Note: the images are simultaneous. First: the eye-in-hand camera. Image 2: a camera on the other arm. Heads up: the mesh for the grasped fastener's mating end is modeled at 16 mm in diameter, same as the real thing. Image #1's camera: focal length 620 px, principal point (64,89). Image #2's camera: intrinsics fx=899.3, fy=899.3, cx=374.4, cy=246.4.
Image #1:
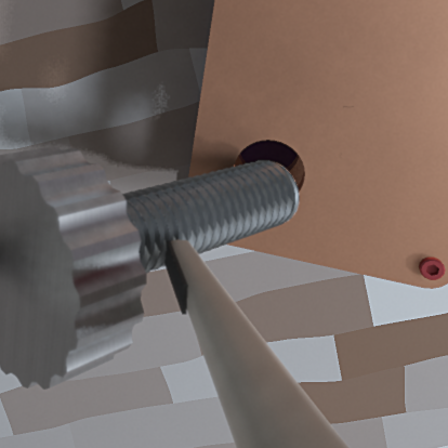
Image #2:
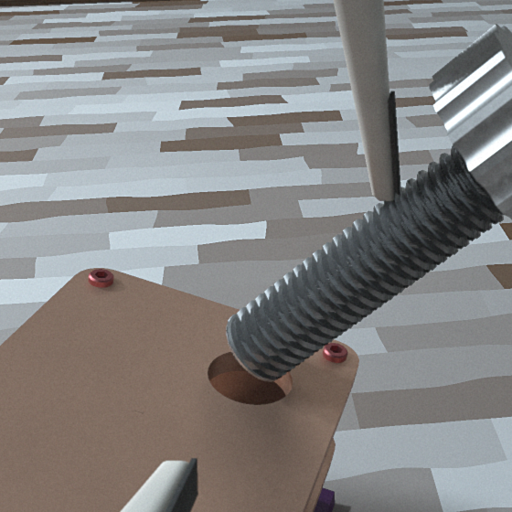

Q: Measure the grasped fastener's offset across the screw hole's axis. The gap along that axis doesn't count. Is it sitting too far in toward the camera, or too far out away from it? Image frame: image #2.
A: Too far out away from it
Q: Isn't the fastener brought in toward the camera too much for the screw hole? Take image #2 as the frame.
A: No
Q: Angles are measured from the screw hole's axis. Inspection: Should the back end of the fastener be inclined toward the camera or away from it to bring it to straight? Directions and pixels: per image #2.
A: The back end should be inclined 5° away from the camera.
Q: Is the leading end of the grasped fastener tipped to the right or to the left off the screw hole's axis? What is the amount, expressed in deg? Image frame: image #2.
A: left, 34°
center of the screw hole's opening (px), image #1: (268,172)
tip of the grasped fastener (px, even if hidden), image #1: (271,192)
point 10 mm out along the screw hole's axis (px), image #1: (269,184)
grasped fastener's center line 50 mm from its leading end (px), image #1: (118,237)
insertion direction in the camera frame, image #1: [0.30, -0.15, 0.94]
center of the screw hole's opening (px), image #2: (250,376)
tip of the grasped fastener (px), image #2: (254,348)
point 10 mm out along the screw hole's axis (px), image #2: (259,335)
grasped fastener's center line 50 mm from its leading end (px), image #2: (449,204)
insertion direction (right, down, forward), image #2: [-0.23, 0.85, 0.47]
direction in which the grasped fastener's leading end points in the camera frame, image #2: [-0.74, 0.55, 0.39]
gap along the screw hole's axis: 0.43 cm
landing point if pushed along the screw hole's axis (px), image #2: (250,365)
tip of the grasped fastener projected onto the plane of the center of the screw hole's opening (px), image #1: (271,186)
